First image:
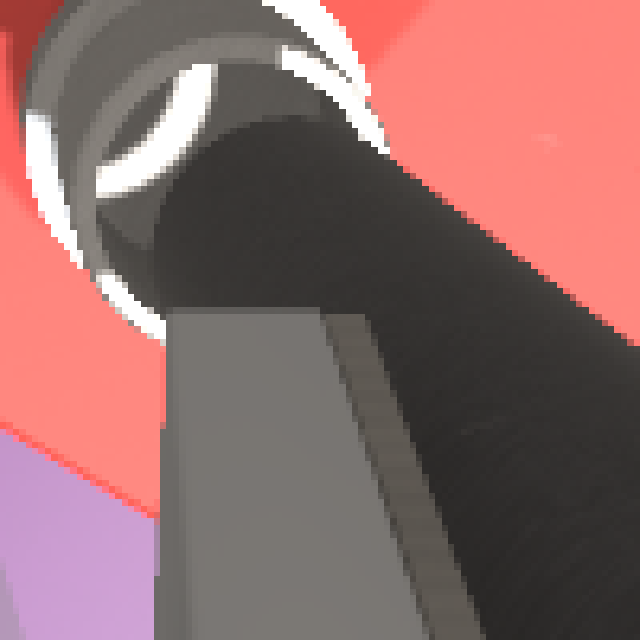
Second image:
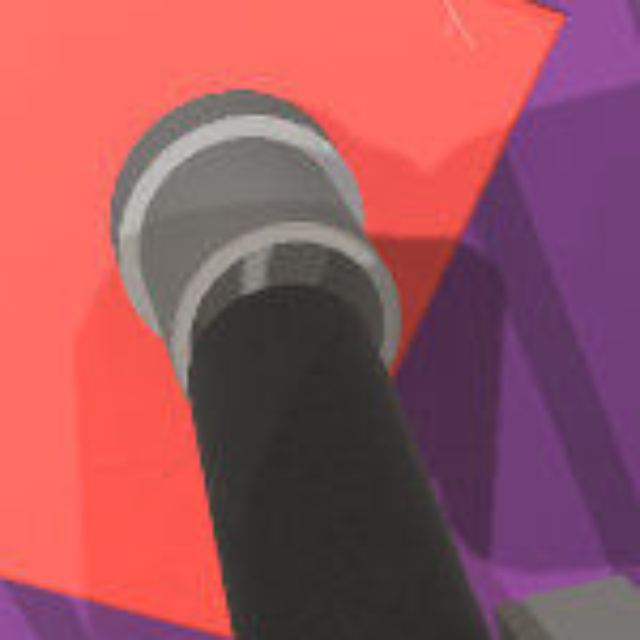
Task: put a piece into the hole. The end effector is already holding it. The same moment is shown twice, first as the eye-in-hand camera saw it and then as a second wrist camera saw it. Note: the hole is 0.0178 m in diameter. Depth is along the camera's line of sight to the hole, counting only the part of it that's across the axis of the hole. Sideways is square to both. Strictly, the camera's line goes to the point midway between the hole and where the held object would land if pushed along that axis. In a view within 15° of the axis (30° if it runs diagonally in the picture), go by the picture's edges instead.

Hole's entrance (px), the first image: x=235, y=201
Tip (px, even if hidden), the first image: x=282, y=249
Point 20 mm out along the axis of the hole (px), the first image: x=272, y=267
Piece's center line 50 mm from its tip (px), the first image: x=491, y=472
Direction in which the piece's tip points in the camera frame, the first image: [-0.08, -0.32, 0.94]
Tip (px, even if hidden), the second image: x=281, y=371
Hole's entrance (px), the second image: x=287, y=338
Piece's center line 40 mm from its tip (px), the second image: x=349, y=611
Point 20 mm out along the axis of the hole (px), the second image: x=331, y=432
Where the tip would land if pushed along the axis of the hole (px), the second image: x=263, y=331
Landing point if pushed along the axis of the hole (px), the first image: x=265, y=220
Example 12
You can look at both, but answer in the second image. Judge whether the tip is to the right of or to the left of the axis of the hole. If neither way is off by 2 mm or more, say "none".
none
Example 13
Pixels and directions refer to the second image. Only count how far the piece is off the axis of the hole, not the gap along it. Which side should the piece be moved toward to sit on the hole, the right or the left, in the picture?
right
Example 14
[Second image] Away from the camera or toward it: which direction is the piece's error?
Toward the camera.
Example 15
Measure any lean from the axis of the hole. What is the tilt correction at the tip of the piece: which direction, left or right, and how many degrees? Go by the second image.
Left, 4°
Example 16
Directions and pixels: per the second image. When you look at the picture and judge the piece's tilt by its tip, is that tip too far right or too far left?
The tip is too far right.
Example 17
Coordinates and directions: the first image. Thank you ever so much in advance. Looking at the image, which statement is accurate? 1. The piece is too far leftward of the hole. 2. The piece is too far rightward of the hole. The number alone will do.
2
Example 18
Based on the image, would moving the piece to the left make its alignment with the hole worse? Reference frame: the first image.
No
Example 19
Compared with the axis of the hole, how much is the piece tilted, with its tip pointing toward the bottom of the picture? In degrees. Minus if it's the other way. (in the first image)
0
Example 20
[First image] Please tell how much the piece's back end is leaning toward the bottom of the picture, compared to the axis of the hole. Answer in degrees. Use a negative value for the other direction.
0
